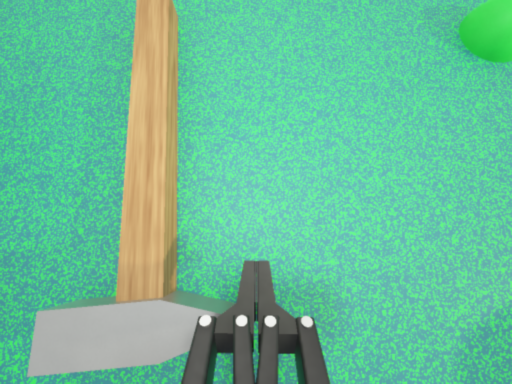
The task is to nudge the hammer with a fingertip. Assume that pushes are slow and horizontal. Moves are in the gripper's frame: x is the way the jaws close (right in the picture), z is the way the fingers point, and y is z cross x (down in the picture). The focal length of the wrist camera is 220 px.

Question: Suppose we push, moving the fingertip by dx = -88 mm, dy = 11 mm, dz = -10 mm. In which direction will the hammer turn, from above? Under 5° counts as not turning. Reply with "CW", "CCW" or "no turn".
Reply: no turn

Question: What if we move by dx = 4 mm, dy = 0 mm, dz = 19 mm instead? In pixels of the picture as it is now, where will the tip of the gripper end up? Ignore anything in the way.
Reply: [262, 248]
